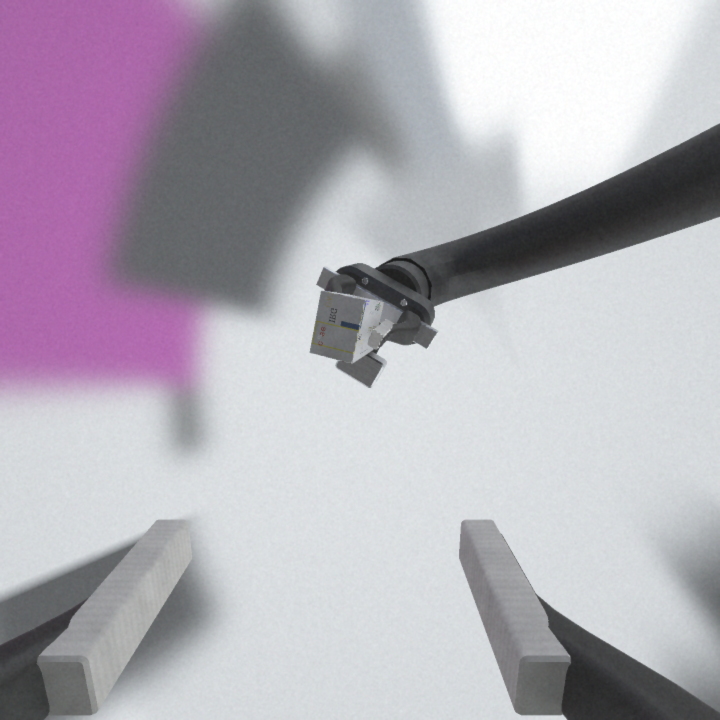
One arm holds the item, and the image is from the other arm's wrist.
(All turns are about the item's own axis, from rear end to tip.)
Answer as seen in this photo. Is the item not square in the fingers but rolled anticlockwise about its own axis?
yes
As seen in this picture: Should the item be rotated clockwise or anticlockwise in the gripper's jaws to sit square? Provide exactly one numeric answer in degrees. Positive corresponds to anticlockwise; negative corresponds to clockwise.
-17.1
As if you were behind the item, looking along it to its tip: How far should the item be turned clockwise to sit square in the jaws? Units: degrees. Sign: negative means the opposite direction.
-17.1
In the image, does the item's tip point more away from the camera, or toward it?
toward
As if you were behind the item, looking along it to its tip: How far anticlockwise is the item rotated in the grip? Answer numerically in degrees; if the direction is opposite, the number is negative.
-17.1
